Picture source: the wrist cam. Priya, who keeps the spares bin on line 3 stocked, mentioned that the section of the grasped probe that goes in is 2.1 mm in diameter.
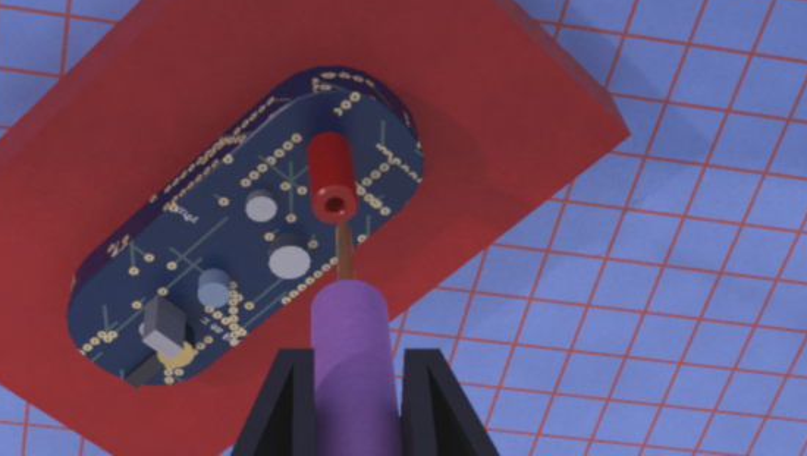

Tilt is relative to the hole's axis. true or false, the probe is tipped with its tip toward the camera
false
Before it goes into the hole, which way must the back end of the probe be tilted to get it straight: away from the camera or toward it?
The back end must be tilted 4° away from the camera.
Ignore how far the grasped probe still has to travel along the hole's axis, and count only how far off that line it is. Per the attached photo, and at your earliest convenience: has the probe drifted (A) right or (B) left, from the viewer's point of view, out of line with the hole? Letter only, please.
A
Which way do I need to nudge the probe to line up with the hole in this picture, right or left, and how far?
Left, 0.8 mm
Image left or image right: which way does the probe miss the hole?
Image right
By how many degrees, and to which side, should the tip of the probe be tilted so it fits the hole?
2° to the left
